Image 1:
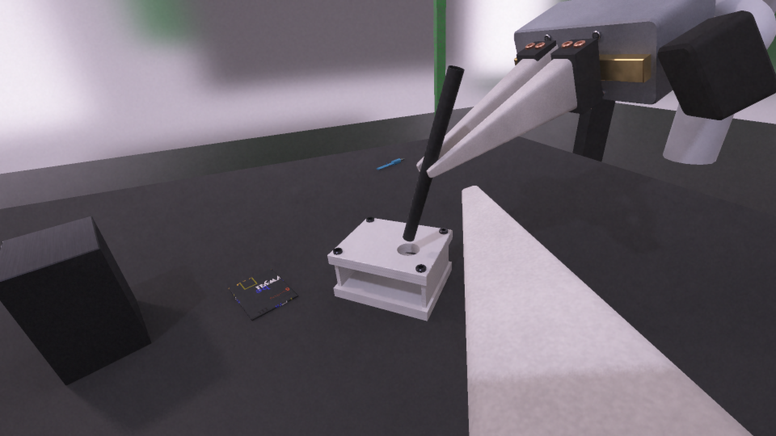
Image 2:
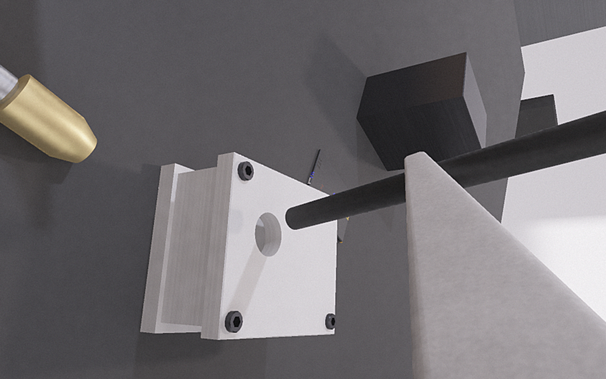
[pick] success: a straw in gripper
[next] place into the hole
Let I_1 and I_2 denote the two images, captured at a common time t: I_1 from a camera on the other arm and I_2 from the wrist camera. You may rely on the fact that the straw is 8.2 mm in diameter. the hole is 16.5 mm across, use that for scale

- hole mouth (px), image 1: [408, 249]
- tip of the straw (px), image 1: [408, 237]
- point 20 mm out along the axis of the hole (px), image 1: [407, 224]
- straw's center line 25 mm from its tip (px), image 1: [416, 208]
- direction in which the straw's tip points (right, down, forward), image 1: [-0.17, 0.78, 0.60]
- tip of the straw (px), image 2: [294, 218]
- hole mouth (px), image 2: [268, 234]
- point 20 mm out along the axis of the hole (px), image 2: [314, 231]
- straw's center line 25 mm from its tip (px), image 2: [344, 204]
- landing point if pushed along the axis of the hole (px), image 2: [265, 220]
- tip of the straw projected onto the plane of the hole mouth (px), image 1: [409, 253]

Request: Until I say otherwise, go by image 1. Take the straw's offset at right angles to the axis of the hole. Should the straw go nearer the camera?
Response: No

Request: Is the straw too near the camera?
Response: Yes

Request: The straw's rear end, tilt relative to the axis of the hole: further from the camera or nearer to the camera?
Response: nearer

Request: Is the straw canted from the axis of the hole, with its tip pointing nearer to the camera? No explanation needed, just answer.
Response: no

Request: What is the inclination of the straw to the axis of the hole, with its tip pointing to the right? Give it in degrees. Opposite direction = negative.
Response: -14.2
